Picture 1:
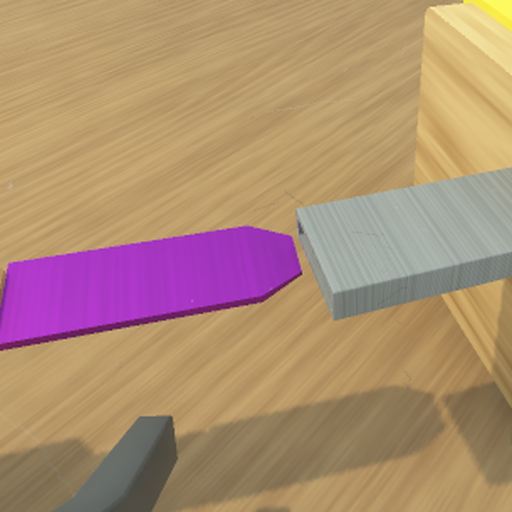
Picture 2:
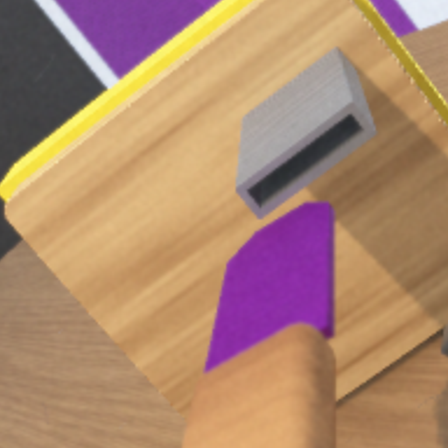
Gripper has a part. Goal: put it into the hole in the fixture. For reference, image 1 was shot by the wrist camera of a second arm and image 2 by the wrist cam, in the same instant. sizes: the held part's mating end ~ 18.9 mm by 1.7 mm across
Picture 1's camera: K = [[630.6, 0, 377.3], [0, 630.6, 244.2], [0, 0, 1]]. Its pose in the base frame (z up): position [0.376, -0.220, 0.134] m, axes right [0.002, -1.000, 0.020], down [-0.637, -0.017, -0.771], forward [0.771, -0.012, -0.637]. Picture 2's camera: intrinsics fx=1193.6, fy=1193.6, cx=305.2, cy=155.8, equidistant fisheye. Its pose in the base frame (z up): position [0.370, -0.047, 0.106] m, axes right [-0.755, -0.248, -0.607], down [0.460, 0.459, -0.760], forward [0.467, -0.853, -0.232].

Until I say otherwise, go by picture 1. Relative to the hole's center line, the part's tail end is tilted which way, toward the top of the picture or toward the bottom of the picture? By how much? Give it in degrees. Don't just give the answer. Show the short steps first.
Leading end at (296, 254)
30 mm back along its center line: (131, 283)
If it were straight, that would be at (131, 290)
The difference has a component of 7.0 px toward the top of the picture
At about 5.62 px/mm, that's 7.0 / 5.62 = 1.2 mm
Its tail end leans asin(1.2 / 30) = 2° that way, so its leading end points toward the bottom of the picture
Answer: Up, 2 deg

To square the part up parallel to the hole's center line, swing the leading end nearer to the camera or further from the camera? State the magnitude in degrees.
Further, 3 deg

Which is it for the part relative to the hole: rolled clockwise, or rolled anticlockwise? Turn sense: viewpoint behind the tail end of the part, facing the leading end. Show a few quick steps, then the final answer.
Across its leading end, its midline runs from (292, 237) to (302, 273)
Matched to the hole, that would run from (292, 239) to (301, 271)
So it's rolled about 5° clockwise
Answer: Clockwise

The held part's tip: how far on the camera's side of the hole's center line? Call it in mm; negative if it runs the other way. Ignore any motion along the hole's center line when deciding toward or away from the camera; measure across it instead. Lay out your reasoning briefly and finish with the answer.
Picture 1: leading end at (296, 254), hole at (313, 261)
Picture 2: leading end at (282, 218), hole at (305, 161)
Let g be the gap along the axis, d the offset away from picture 1's camera, and s the offset downward in picture 1
s ≈ -1.8 mm
In picture 1 it looks 2.8 mm out along the axis: 0.98 g + 0.17 d = 2.8
In picture 2 it looks 8.9 mm out along the axis: 0.28 g + 0.92 d + 0.28 s = 8.9
Solving: g = 1.1 mm, d = 9.9 mm
Answer: -9.9
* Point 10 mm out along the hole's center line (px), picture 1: (256, 273)
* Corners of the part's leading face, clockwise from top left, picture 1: (292, 235), (301, 271), (302, 274), (292, 239)
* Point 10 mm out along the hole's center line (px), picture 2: (307, 179)
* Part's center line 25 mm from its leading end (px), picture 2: (275, 281)
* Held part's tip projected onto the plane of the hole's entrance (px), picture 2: (282, 216)
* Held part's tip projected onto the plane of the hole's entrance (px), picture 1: (302, 253)
